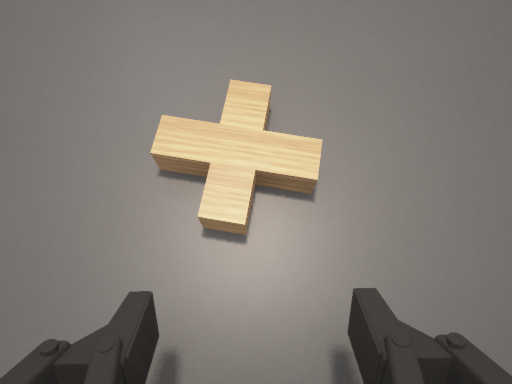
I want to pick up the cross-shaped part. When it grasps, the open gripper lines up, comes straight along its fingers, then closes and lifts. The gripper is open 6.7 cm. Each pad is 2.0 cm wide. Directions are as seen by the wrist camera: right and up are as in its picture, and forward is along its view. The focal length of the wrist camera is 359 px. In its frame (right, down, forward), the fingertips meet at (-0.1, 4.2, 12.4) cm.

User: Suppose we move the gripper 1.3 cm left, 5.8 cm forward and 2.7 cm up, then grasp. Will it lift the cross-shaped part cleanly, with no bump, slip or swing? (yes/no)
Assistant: yes
